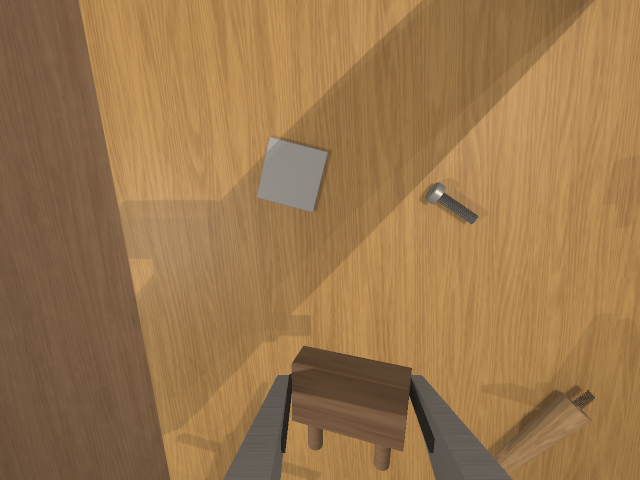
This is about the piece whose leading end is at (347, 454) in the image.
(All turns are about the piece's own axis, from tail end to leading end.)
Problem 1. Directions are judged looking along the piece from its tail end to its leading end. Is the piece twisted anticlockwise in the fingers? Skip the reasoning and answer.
No
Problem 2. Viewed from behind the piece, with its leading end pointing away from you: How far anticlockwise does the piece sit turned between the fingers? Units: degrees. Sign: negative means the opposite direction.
-18
